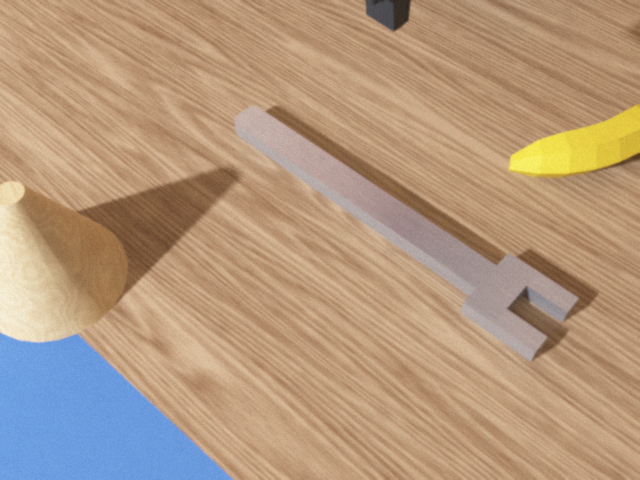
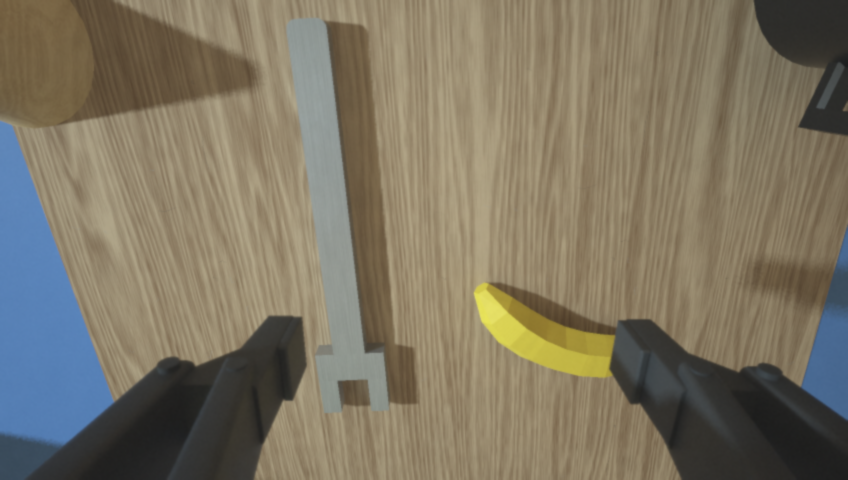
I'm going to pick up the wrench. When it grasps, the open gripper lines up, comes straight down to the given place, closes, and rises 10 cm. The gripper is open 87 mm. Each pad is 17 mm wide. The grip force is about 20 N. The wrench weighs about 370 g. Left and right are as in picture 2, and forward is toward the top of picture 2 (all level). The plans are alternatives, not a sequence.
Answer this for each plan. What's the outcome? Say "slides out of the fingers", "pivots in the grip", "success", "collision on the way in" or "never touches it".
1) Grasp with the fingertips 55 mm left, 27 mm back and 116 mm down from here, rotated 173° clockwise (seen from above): success
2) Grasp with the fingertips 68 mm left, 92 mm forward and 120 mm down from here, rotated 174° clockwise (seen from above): pivots in the grip
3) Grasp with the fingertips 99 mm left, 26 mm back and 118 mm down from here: collision on the way in
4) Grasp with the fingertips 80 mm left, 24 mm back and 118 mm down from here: success
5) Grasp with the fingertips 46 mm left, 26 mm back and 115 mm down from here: success
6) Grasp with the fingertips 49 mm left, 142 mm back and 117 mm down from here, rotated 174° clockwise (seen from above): never touches it
